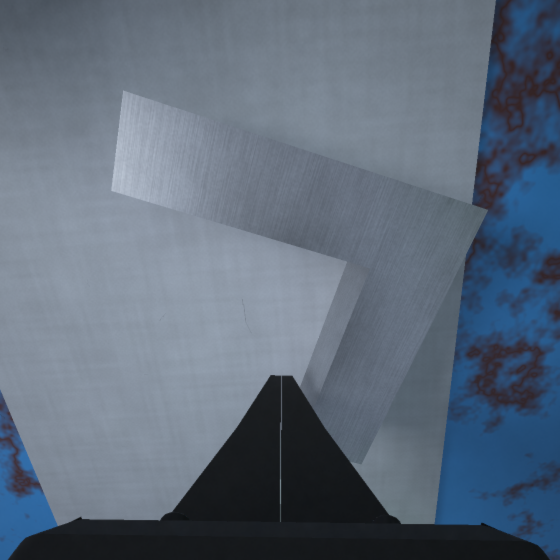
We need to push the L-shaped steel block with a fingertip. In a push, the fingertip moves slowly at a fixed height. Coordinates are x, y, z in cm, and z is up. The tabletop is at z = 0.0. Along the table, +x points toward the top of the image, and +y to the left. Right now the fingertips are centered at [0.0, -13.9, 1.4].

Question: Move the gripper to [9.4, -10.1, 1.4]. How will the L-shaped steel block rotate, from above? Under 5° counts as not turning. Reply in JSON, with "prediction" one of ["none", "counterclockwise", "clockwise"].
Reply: {"prediction": "clockwise"}

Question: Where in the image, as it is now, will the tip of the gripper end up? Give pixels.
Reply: [164, 131]

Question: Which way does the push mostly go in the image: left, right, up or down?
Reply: up

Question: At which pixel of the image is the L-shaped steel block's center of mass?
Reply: [324, 271]

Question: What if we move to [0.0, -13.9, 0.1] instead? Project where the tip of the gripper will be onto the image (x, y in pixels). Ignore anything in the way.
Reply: [281, 362]

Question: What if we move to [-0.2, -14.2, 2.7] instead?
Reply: [290, 406]
